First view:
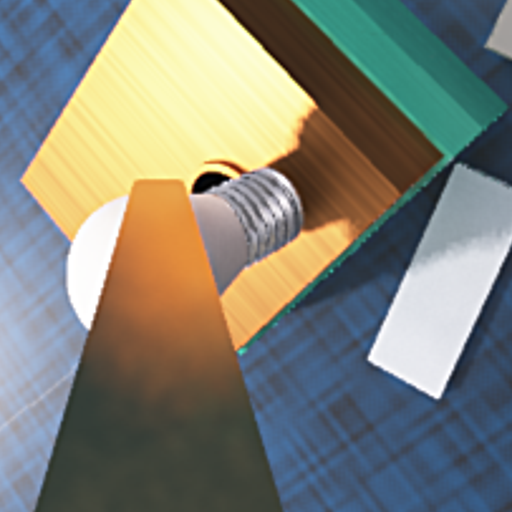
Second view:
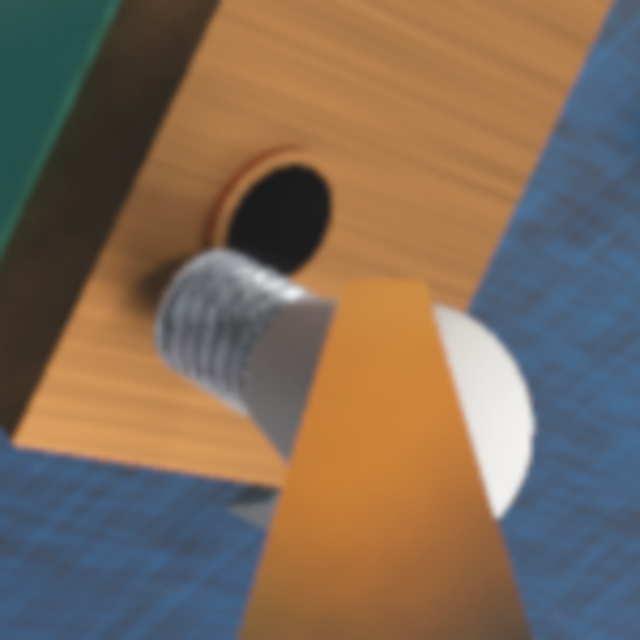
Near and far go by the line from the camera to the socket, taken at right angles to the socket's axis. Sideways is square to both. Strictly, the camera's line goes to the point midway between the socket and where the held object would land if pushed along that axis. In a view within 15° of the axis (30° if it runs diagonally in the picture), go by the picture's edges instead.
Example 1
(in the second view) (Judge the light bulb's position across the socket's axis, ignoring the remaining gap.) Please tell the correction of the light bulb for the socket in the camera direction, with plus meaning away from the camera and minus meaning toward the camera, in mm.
+4.2 mm
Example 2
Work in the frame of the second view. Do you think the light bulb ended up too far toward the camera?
Yes
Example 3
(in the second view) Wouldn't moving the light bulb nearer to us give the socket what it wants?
No
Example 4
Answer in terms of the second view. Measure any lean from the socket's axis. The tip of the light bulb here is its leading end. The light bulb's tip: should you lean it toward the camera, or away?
away
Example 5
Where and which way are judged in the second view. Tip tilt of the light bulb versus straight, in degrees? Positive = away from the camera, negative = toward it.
-6.6°
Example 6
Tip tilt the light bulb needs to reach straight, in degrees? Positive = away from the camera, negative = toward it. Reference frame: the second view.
+6.6°
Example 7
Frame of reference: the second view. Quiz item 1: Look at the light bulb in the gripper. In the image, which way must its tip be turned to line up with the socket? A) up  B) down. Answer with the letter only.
A
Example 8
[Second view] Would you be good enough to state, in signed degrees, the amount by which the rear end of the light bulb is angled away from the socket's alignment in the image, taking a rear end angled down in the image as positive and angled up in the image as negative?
-5.8°
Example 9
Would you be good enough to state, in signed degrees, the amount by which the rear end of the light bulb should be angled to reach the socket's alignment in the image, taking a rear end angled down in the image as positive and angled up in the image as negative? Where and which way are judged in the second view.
+5.8°
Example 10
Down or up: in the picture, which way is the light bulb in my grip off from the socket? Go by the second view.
down
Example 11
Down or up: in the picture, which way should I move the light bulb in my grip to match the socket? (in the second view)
up
